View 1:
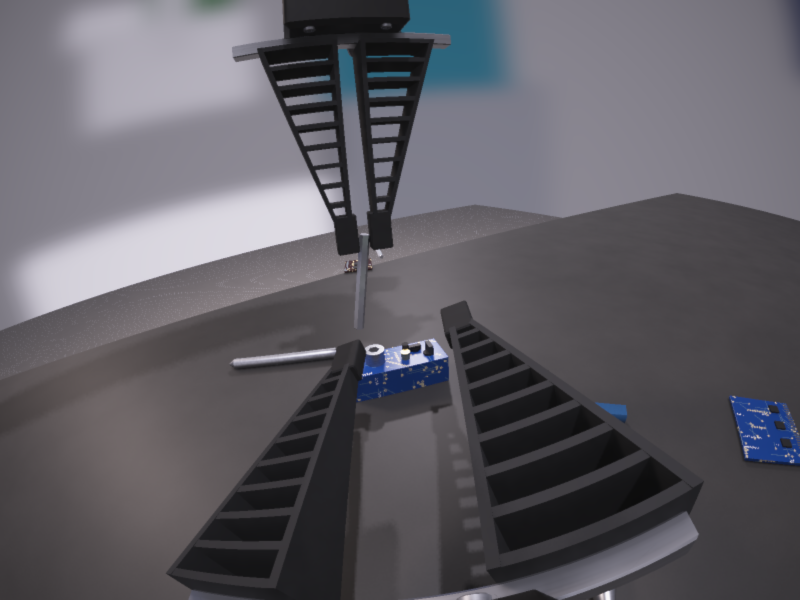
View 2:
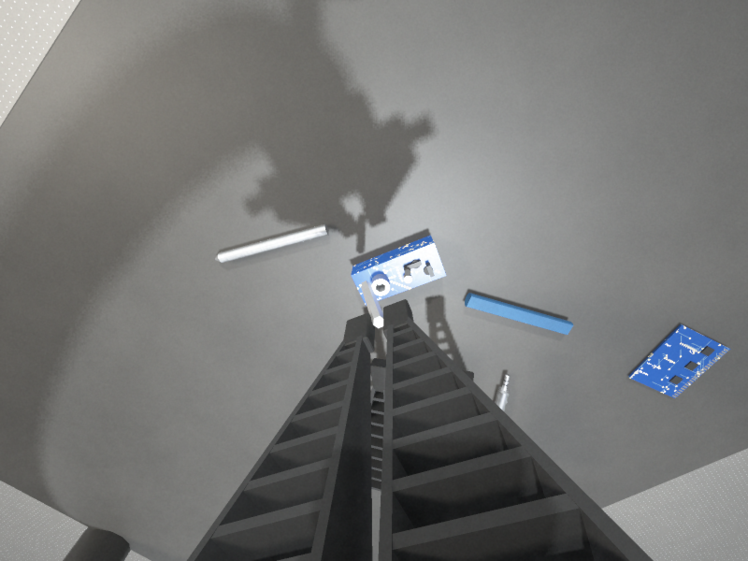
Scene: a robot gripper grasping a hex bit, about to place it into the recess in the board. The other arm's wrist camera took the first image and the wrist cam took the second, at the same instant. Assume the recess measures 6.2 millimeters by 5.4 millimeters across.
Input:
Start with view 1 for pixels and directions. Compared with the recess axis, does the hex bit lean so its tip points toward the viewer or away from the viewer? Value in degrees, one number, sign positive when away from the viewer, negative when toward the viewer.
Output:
-5

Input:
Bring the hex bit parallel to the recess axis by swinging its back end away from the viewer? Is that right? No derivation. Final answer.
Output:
No

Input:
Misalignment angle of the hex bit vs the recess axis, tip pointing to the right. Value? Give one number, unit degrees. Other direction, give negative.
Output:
-11

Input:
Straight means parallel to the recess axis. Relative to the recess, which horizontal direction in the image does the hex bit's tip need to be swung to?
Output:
Right

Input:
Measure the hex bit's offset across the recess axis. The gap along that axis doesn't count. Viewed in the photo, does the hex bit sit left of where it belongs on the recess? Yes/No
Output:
Yes

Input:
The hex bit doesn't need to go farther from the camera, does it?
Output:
No, it doesn't.

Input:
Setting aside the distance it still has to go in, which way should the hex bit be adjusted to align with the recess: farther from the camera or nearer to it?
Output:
Nearer
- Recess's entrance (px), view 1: (373, 349)
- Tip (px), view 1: (358, 328)
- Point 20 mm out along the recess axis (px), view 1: (369, 315)
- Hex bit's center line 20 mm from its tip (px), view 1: (361, 292)
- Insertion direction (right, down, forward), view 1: [0.08, 0.92, 0.37]
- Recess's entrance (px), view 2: (380, 287)
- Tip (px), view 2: (365, 285)
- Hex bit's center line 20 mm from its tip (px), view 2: (370, 297)
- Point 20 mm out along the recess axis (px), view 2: (380, 303)
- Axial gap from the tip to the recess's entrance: 10 mm
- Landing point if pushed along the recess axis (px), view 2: (366, 277)
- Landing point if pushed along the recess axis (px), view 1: (361, 343)

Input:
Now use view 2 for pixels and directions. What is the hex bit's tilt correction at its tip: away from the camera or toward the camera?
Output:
The tip needs 8° toward the camera.

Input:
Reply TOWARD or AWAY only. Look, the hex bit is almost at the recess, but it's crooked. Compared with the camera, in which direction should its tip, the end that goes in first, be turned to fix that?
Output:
TOWARD
